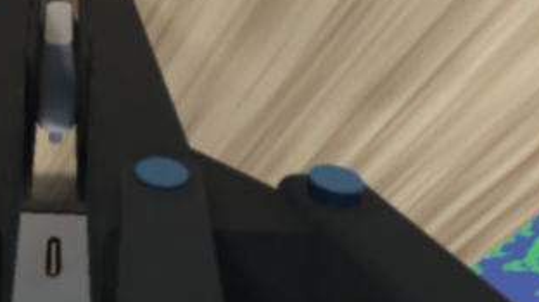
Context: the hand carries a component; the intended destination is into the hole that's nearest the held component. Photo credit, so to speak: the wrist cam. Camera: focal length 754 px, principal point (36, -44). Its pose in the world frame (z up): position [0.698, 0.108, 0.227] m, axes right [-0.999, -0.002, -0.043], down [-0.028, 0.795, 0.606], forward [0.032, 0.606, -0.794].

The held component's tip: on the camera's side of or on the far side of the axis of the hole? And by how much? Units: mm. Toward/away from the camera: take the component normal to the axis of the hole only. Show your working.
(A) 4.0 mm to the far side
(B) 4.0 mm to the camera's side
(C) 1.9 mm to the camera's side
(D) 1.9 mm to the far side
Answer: Tip at (56, 126), hole at (53, 256)
Gap along the axis ≈ 35.0 mm
Pushed straight in, it lands at (52, 238)
Its miss has a component of 17.7 px away from the camera
Scale that way ≈ 4.47 px/mm
Offset = 17.7 / 4.47 = 4.0 mm
Answer: A
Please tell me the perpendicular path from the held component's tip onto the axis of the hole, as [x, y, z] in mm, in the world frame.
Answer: [-0.2, 0.0, 4.0]
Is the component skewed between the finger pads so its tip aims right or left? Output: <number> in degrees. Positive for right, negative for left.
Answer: 0
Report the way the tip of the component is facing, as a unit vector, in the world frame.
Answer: [0.00, 1.00, 0.00]
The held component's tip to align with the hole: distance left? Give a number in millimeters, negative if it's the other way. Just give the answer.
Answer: -0.2
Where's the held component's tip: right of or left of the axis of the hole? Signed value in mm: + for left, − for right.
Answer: 0.2
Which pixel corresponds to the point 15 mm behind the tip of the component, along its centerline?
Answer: (57, 66)
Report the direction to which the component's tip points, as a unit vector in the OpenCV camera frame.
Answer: [0.00, 0.80, 0.61]
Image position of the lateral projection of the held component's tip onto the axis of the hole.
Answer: (56, 144)
